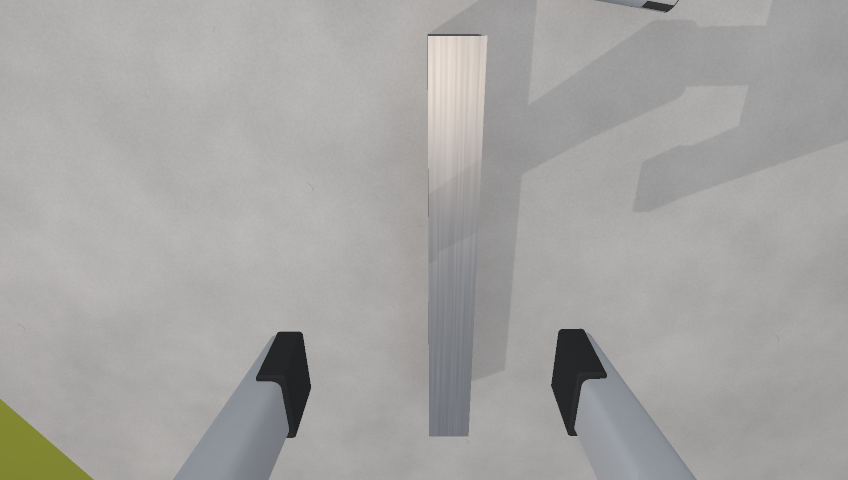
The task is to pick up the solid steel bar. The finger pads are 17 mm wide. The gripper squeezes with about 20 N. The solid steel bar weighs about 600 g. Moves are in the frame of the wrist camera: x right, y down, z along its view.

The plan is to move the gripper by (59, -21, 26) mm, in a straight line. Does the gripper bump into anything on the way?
No.

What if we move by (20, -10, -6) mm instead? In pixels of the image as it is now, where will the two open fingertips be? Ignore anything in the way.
(378, 326) and (639, 324)

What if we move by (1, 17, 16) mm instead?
(324, 403) and (541, 402)

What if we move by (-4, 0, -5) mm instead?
(285, 365) and (542, 363)

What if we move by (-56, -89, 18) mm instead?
(140, 57) and (354, 53)

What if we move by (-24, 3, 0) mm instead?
(218, 371) and (464, 368)

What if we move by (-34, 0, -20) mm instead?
(134, 384) and (427, 381)

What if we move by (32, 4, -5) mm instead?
(427, 383) and (686, 381)
